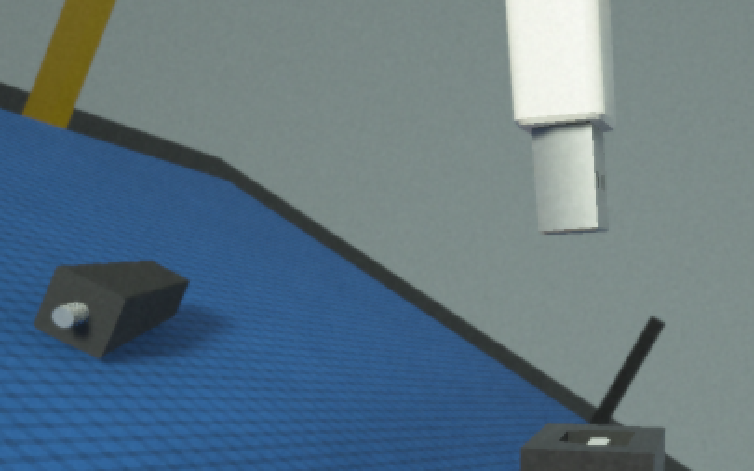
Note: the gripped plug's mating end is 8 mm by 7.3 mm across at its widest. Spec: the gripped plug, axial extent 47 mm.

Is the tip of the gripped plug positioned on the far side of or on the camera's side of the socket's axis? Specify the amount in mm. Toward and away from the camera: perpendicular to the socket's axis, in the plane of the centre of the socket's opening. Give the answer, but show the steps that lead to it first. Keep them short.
Leading end at x=573, y=232, socket at x=597, y=437
Gap along the axis ≈ 23.3 mm
Pushed straight in, it lands at x=571, y=422
Its miss has a component of 14.1 px away from the camera
Scale that way ≈ 1.56 px/mm
Offset = 14.1 / 1.56 = 9.0 mm
Final answer: 9.0 mm to the far side
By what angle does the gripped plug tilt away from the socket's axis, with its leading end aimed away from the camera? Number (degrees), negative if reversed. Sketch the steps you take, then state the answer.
If it were straight, the gripped plug would be seen about 91° from end-on
It's seen about 92° from end-on
Its tail end leans 92 - 91 = 1° away from the camera, so its leading end points towards the camera
Final answer: -1
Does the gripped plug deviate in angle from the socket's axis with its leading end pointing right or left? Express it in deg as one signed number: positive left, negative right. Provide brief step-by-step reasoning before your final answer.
Leading end at x=573, y=232
20 mm back along its center line: x=562, y=56
If it were straight, that would be at x=575, y=55
The difference has a component of 12.6 px left
At about 8.6 px/mm, that's 12.6 / 8.6 = 1.5 mm
Its tail end leans asin(1.5 / 20) = 4° that way, so its leading end points right
Final answer: -4
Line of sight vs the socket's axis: 79 degrees
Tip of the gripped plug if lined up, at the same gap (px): x=600, y=231
